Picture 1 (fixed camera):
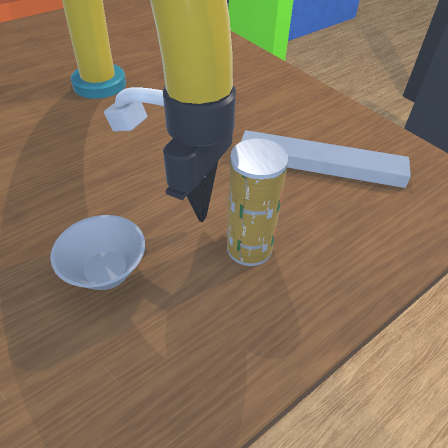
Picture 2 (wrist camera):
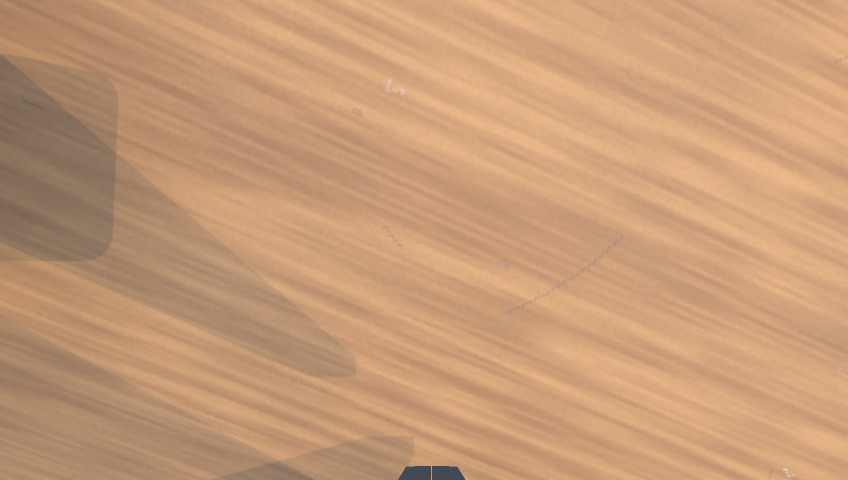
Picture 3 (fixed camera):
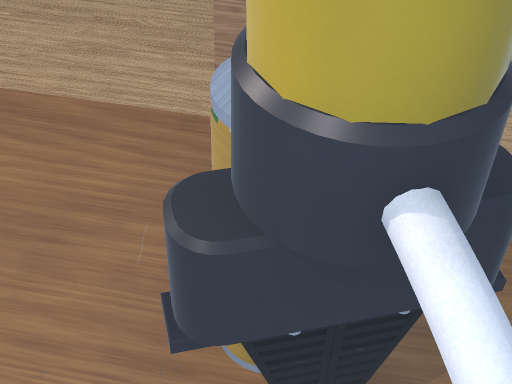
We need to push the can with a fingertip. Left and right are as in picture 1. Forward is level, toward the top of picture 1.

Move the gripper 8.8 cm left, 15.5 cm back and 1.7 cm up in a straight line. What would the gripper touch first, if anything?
Nothing
